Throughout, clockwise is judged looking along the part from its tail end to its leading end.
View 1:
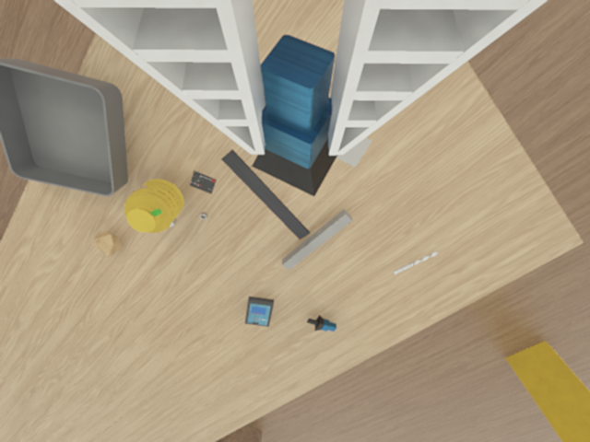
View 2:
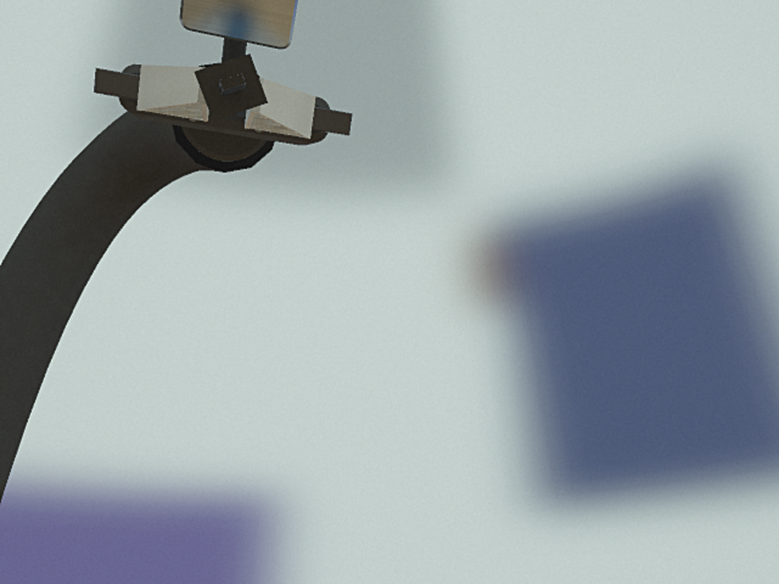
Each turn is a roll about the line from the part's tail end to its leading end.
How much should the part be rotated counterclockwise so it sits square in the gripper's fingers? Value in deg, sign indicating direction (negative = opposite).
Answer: +28
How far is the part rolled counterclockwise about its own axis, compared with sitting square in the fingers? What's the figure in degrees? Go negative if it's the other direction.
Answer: -28
